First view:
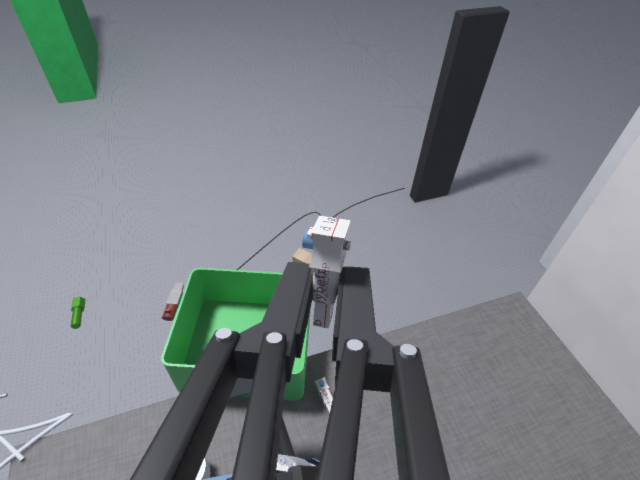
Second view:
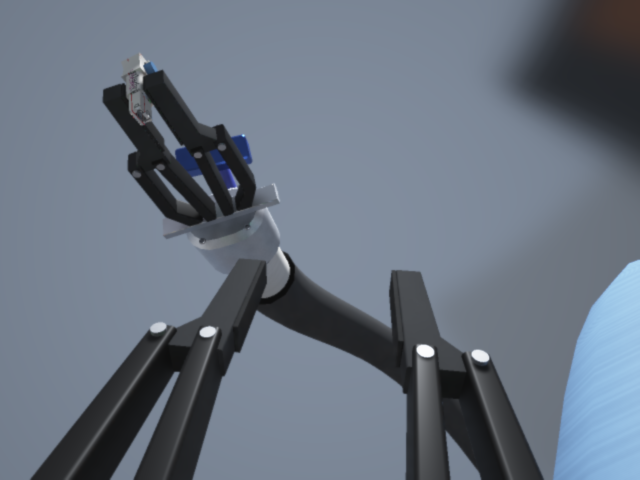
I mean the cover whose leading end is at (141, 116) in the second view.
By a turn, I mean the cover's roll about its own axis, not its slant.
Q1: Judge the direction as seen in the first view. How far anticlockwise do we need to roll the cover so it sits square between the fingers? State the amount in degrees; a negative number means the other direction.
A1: 6

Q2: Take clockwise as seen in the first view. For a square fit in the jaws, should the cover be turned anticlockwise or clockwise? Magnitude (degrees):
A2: anticlockwise, 6°
